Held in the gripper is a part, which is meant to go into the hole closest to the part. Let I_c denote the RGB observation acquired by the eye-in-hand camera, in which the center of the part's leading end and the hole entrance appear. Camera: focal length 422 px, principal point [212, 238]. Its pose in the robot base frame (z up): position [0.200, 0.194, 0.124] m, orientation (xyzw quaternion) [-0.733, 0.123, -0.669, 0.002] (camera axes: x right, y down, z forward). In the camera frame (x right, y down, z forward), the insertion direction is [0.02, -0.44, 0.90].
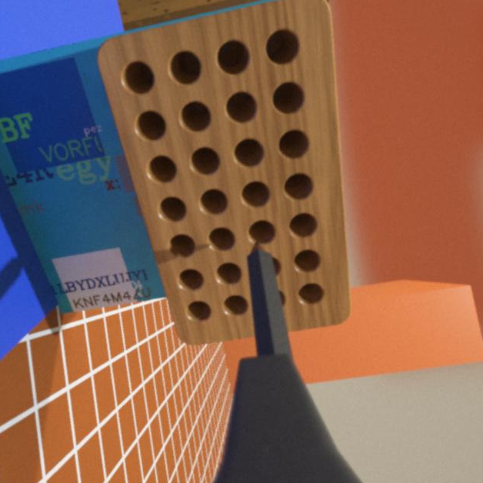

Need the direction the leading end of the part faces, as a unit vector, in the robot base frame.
[0.96, 0.28, 0.00]
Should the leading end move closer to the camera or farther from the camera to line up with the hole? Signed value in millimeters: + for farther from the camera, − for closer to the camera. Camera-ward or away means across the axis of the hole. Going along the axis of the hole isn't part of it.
0
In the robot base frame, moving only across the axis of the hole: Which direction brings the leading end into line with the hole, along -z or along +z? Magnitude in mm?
3 mm +z
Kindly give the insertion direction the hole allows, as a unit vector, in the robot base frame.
[0.96, 0.28, 0.00]
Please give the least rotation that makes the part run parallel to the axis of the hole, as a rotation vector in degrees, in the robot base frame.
[0, 0, 0]
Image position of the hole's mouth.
[261, 232]
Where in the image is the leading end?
[256, 242]
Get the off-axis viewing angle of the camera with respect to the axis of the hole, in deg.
26
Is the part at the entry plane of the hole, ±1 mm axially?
No
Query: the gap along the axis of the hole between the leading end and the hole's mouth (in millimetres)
8
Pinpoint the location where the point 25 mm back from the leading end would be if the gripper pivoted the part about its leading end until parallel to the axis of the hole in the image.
[262, 275]
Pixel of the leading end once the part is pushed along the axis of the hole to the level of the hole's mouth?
[255, 234]
